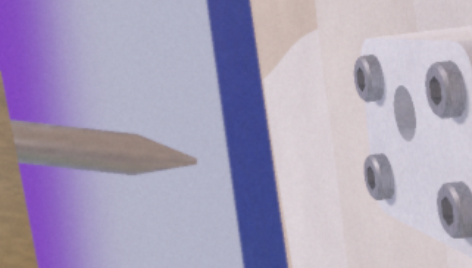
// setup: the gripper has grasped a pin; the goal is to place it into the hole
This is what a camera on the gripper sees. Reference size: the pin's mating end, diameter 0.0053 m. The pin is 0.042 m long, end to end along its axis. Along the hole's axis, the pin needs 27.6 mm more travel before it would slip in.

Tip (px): (196, 161)
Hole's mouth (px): (404, 113)
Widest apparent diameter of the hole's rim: 57 px
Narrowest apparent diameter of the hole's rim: 21 px
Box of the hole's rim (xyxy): [393, 85, 415, 141]
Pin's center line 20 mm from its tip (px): (40, 144)
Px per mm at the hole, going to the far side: 2.9
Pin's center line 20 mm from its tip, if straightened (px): (39, 178)
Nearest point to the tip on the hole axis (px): (188, 137)
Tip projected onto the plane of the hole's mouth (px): (420, 136)
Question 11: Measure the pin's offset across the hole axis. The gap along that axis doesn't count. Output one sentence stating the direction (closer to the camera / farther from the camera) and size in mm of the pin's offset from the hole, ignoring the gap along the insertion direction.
The pin is 4.2 mm closer to the camera.
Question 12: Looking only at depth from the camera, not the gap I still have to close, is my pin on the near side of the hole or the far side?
It's on the near side.
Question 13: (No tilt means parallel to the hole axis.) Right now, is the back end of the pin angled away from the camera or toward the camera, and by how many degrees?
Toward the camera, 8 degrees
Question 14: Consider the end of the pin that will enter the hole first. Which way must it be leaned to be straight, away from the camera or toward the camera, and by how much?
Toward the camera, 8°
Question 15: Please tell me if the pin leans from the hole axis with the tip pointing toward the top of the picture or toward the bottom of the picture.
Down
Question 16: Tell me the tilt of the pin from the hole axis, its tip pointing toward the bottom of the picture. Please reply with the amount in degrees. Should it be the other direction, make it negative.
13
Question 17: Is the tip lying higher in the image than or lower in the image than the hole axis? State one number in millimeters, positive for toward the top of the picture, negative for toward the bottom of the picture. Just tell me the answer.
-3.1
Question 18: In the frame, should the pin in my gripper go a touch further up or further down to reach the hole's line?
up
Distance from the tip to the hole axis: 5.3 mm
